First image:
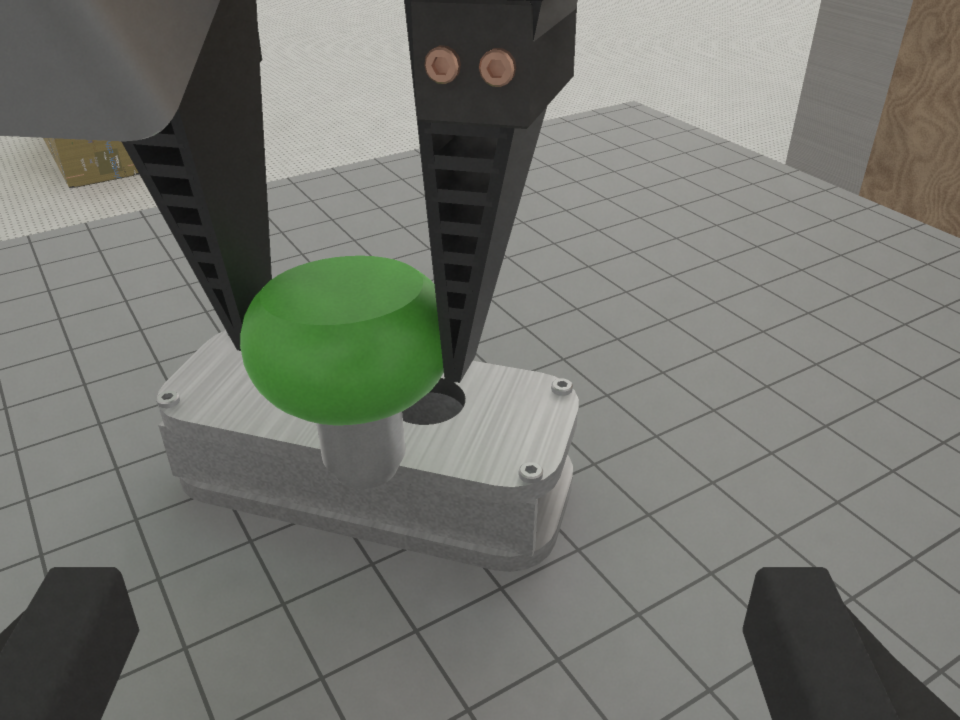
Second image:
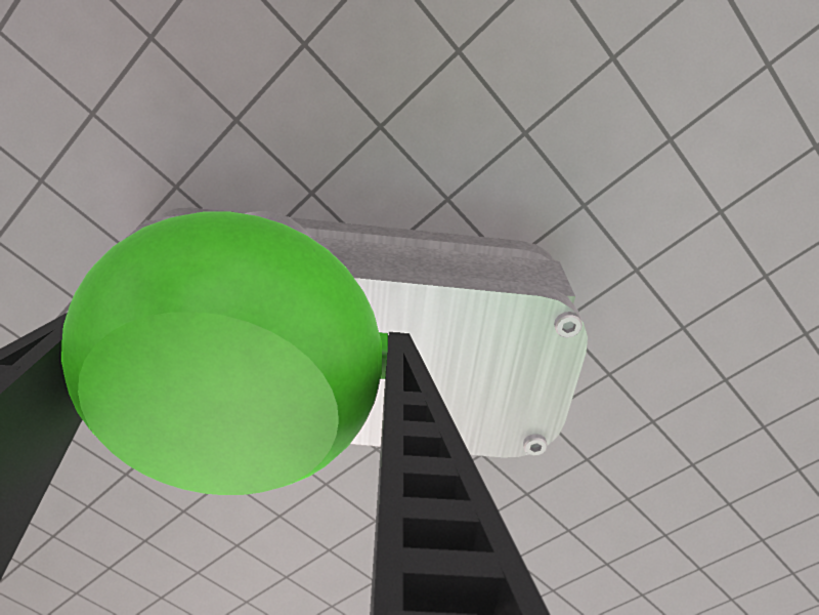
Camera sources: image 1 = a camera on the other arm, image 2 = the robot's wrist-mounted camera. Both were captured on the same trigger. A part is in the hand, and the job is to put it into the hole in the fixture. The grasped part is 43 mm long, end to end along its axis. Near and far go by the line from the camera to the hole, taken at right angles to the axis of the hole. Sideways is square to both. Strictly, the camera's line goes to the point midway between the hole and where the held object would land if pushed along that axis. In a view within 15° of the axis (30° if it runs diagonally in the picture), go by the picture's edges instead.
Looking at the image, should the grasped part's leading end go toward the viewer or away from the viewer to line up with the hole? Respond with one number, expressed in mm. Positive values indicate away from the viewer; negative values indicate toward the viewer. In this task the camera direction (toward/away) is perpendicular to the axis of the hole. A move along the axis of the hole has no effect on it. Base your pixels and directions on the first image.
28.1

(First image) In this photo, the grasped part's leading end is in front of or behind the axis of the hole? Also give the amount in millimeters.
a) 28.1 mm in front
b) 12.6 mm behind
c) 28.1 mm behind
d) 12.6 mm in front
a

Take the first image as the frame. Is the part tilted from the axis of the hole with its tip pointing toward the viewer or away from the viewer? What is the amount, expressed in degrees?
5.5° toward

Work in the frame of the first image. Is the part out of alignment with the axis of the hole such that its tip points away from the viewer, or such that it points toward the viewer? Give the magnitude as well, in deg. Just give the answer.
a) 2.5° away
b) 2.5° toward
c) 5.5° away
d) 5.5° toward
d
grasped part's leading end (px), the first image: (366, 469)
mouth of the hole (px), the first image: (426, 399)
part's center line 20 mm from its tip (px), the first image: (356, 391)
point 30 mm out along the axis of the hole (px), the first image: (421, 295)
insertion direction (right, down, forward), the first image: [0.00, 0.82, 0.58]
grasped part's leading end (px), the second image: (272, 244)
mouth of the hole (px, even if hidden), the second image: (270, 369)
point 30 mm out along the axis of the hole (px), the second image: (228, 473)
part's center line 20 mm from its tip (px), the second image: (250, 306)
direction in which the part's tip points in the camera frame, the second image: [-0.02, -0.57, 0.82]
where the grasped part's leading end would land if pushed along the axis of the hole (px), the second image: (277, 235)
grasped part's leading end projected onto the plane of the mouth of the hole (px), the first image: (368, 483)
